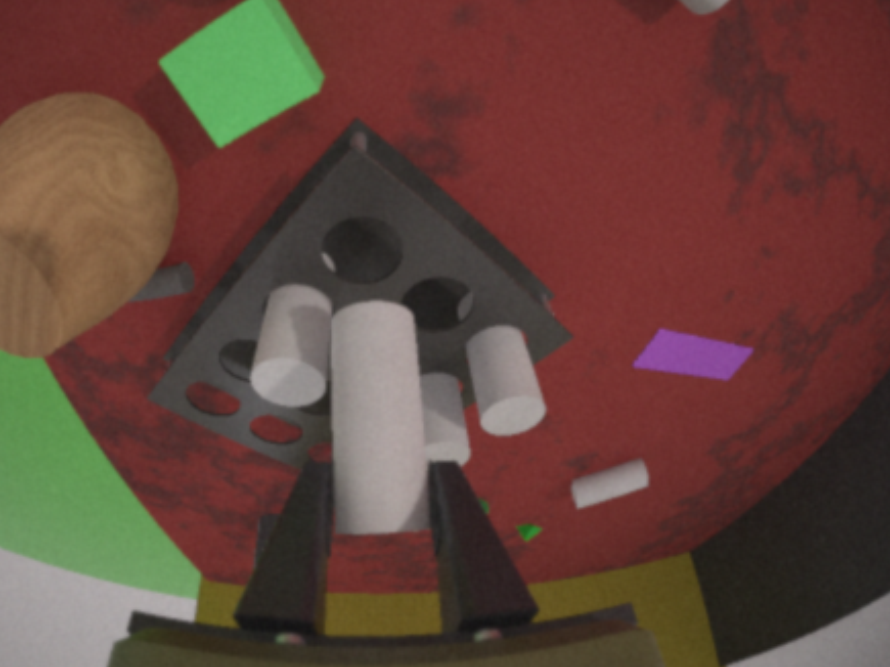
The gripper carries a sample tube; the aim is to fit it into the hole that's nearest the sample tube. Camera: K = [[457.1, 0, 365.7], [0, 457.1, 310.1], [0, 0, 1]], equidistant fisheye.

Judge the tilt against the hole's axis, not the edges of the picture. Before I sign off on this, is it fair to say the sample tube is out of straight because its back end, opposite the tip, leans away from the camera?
Yes
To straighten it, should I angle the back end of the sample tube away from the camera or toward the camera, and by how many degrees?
Toward the camera, 20 degrees
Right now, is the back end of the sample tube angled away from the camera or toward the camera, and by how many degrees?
Away from the camera, 20 degrees
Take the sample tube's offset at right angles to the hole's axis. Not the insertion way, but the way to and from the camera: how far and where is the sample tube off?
6 mm too far from the camera
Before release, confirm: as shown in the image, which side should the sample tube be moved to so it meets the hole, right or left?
Left
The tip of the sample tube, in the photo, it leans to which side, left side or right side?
left
